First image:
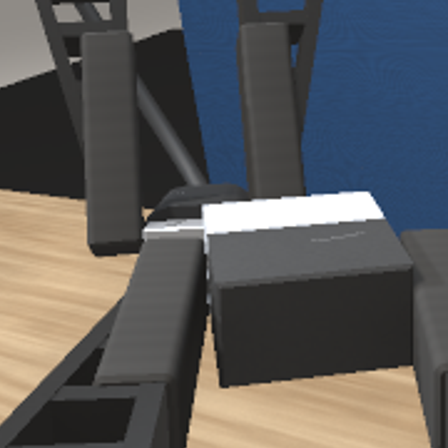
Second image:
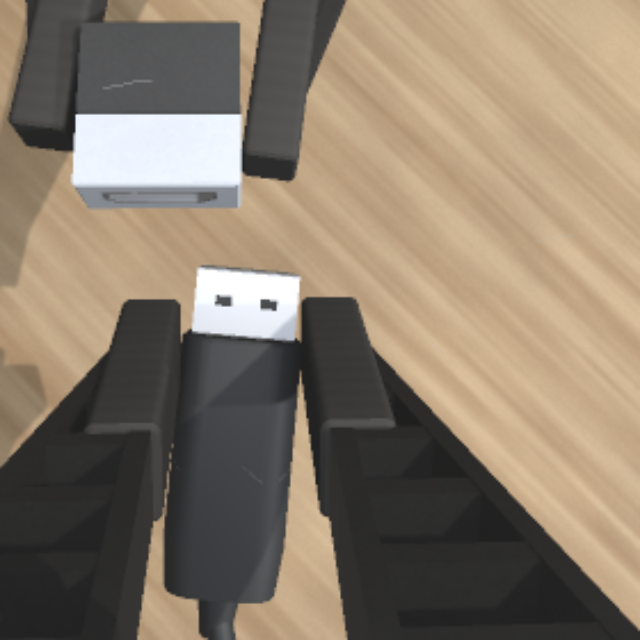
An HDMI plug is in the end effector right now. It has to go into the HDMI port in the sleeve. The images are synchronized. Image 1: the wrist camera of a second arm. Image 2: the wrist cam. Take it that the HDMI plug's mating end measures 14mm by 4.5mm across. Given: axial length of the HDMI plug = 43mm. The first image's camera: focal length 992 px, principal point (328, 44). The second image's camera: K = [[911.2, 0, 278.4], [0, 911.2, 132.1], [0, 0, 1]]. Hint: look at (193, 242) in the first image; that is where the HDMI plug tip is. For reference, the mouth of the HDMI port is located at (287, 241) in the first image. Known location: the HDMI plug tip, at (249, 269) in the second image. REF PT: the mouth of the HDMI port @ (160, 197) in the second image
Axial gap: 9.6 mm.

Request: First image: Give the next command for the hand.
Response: Tilt the HDMI plug's back end 3 degrees left and 16 degrees closer to the camera, pivoting on its tip. Shift the HDMI plug 12.6 mm right and 0.9 mm closer to the camera. Then slide it straight in.
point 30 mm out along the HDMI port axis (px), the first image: (261, 168)
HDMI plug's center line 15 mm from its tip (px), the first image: (199, 228)
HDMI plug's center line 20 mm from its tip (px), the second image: (235, 416)
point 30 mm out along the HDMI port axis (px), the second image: (155, 425)
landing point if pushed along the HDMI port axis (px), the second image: (248, 202)
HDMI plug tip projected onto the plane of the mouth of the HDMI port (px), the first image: (197, 271)
